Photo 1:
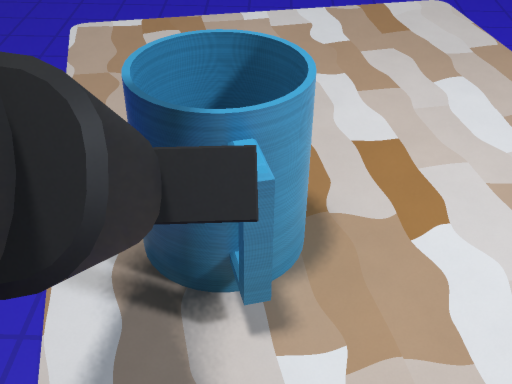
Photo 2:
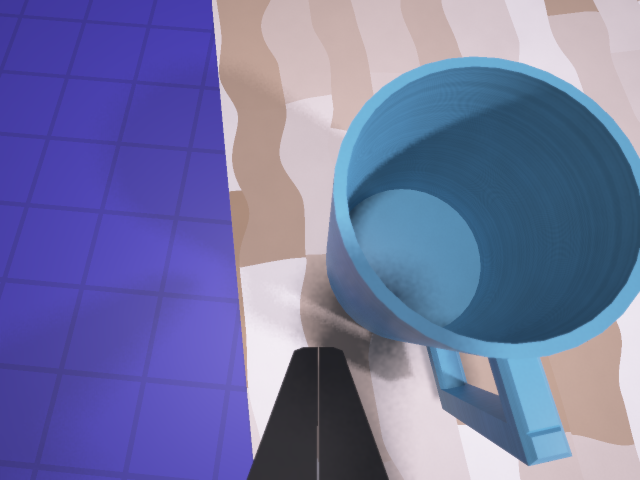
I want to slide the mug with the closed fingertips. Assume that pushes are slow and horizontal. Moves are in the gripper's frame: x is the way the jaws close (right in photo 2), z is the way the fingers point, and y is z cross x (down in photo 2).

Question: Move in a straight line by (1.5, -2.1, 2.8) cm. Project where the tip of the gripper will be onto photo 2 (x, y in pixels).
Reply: (360, 249)

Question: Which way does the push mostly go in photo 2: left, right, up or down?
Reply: up

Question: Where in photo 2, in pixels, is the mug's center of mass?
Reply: (431, 254)

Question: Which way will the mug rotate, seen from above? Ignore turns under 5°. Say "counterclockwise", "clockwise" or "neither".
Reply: clockwise
